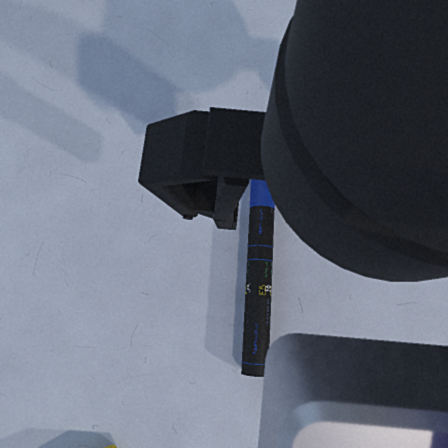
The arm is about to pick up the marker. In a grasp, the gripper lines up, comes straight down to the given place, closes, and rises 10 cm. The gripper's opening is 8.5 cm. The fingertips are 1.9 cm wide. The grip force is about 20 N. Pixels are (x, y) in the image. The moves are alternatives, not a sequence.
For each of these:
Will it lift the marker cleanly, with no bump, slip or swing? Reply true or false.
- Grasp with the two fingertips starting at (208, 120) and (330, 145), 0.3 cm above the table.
false
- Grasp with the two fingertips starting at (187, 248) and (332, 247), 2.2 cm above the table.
false
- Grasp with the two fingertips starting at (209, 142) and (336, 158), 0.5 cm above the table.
true
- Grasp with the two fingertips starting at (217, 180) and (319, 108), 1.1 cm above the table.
false
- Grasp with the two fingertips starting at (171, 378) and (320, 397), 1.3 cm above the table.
false
